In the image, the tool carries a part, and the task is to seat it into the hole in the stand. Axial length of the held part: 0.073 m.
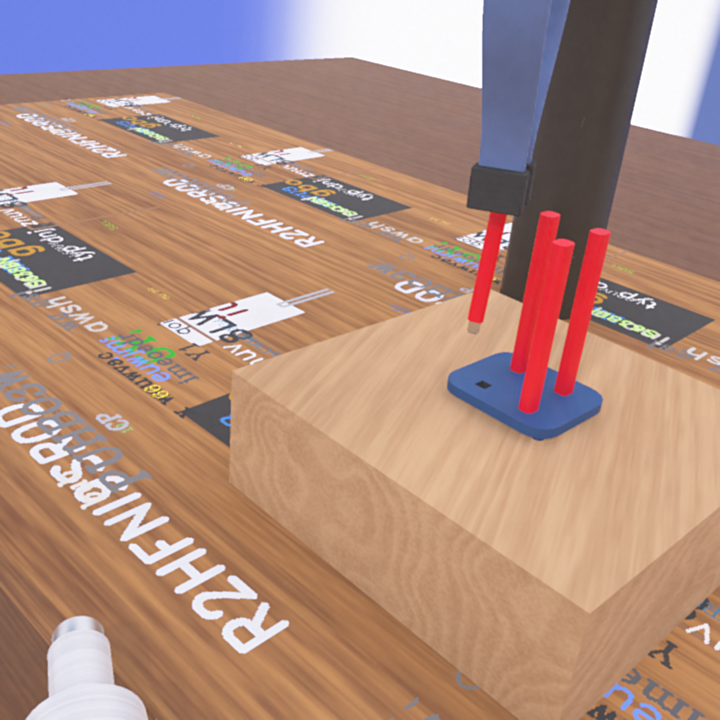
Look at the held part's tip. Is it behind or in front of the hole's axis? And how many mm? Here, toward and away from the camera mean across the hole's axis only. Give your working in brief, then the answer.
Bottom at (472,332), hole at (483,384)
Gap along the axis ≈ 21.6 mm
Pushed straight in, it lands at (464,380)
Its miss has a component of 1.0 px away from the viewer
Scale that way ≈ 1.17 px/mm
Offset = 1.0 / 1.17 = 0.9 mm
Final answer: Behind, 0.9 mm
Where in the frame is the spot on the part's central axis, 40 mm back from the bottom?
(493,236)
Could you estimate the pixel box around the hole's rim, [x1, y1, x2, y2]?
[474, 380, 492, 389]
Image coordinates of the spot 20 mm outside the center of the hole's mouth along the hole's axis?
(491,339)
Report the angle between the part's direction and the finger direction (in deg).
4°
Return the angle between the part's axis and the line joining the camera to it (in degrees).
64°
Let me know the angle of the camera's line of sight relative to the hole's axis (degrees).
62°
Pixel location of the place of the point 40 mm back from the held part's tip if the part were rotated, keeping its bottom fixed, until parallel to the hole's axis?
(489,234)
